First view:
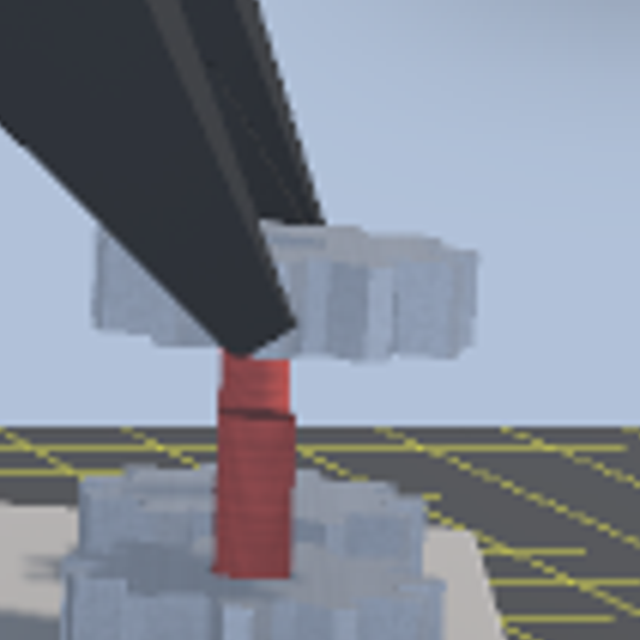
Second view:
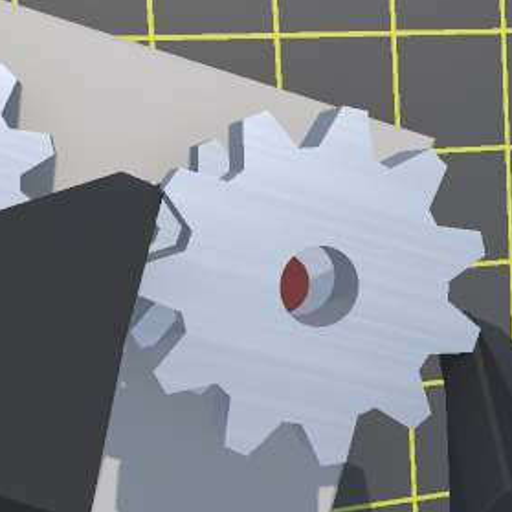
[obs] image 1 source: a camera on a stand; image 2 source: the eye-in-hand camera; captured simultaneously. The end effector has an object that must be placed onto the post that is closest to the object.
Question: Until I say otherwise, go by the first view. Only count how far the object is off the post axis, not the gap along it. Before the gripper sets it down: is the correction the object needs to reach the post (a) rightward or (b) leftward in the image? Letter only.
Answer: b
